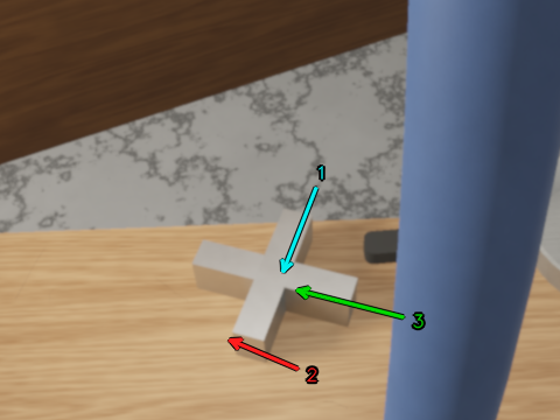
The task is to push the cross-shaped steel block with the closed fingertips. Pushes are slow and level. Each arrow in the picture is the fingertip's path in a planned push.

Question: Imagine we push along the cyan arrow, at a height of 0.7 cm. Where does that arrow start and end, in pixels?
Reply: From (315, 188) to (283, 270)

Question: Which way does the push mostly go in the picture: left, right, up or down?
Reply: down

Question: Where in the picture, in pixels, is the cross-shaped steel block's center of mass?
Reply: (275, 283)

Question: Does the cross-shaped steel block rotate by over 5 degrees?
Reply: No.
